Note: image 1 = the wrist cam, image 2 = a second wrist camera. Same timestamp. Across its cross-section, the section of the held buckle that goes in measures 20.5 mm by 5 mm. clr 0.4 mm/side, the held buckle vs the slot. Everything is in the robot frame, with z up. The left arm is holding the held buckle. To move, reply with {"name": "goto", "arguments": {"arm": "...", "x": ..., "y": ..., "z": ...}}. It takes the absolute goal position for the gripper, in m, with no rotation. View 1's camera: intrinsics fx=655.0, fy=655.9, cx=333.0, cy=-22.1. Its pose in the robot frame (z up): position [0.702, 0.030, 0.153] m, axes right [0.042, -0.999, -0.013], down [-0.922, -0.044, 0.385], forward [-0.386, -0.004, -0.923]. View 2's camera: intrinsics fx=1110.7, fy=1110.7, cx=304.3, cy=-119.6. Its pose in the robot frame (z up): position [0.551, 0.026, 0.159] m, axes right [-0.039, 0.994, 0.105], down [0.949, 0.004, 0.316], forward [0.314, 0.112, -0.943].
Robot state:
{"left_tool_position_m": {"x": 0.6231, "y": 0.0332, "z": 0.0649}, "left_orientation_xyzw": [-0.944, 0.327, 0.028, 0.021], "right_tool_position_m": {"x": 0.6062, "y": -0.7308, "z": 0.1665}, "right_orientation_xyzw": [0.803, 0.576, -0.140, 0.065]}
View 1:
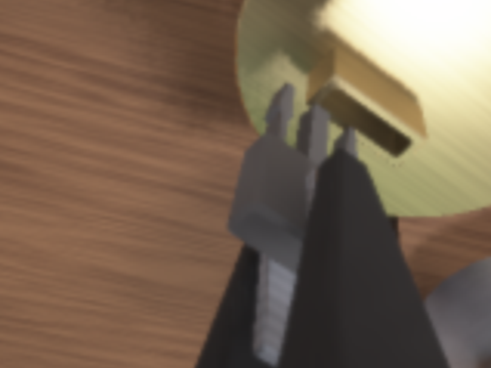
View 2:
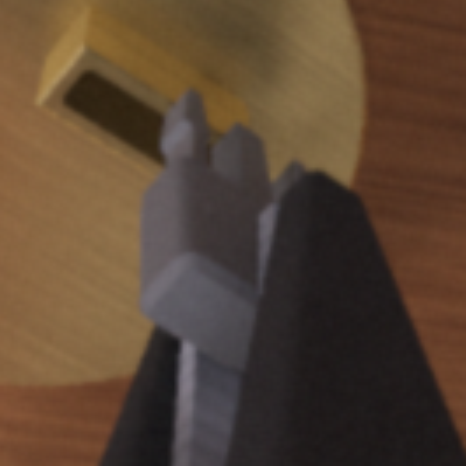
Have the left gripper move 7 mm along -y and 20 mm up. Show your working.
Now at {"x": 0.6231, "y": 0.0332, "z": 0.0649}
Move by {"x": 0.0000, "y": -0.0070, "z": 0.0200}
x: 0.6231 + 0.0000 = 0.6231
y: 0.0332 - 0.0070 = 0.0262
z: 0.0649 + 0.0200 = 0.0849
Answer: {"name": "goto", "arguments": {"arm": "left", "x": 0.6231, "y": 0.0262, "z": 0.0849}}

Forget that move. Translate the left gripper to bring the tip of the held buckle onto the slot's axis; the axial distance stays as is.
{"name": "goto", "arguments": {"arm": "left", "x": 0.6213, "y": 0.0223, "z": 0.0649}}

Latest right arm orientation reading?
[0.803, 0.576, -0.140, 0.065]
